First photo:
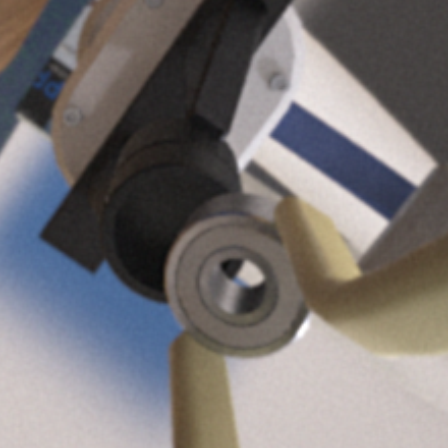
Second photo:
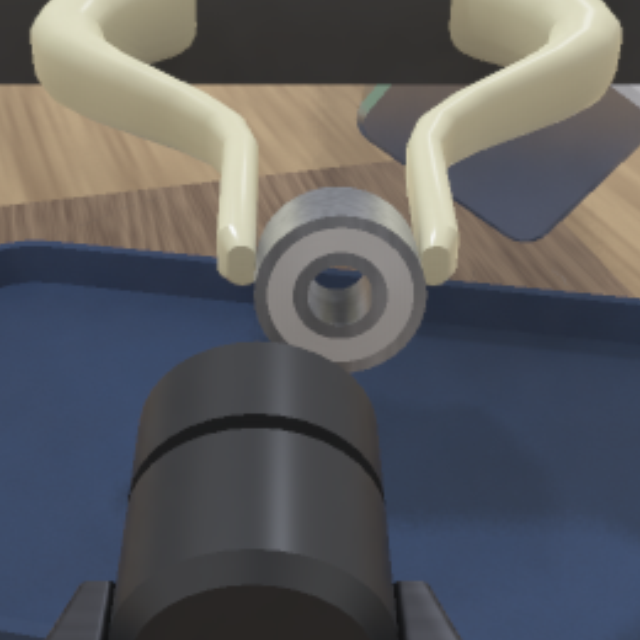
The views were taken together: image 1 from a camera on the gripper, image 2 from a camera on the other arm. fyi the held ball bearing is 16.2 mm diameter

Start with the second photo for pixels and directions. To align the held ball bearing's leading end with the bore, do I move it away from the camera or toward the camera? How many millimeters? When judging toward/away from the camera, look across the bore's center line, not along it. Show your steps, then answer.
The second photo: leading end at (340, 296), bore at (258, 432)
The first photo: leading end at (244, 260), bore at (173, 236)
Let g be the gap along the axis, d the offset away from the second photo's camera, and s the offset to the right in the second photo
s ≈ 7.7 mm
In the second photo it looks 12.6 mm out along the axis: 0.68 g - 0.73 d + 0.04 s = 12.6
In the first photo it looks 8.6 mm across the axis (right is positive): -0.84 d + 0.53 s = 8.6
Solving: g = 12.3 mm, d = -5.4 mm
Answer: away, 5.4 mm
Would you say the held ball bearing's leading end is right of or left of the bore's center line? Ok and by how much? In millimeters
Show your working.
Leading end at (340, 296), bore at (258, 432)
Gap along the axis ≈ 12.4 mm
Pushed straight in, it lands at (346, 383)
Its miss has a component of 89.1 px right
Scale that way ≈ 11.61 px/mm
Offset = 89.1 / 11.61 = 7.7 mm
Answer: right, 7.7 mm
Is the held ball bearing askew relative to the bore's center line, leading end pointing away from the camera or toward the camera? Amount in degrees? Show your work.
Leading end at (340, 296)
10 mm back along its center line: (335, 254)
If it were straight, that would be at (336, 236)
The difference has a component of 16.6 px away from the camera
At about 8.18 px/mm, that's 16.6 / 8.18 = 2.0 mm
Its tail end leans asin(2.0 / 10) = 12° that way, so its leading end points toward the camera
Answer: toward, 12°
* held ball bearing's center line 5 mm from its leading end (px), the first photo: (240, 275)
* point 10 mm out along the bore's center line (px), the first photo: (171, 272)
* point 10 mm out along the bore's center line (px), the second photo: (260, 358)
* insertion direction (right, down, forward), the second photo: [0.00, 0.50, -0.87]
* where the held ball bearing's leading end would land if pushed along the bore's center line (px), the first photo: (238, 217)
